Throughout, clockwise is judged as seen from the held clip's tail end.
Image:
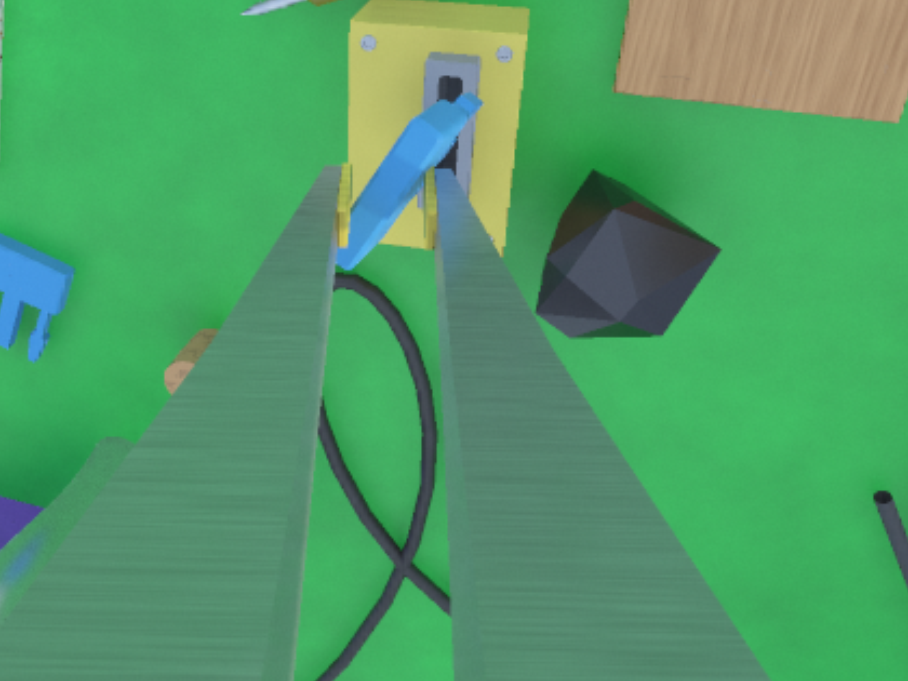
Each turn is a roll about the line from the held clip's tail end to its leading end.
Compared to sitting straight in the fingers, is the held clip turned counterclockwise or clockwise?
clockwise
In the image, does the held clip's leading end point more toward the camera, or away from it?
away
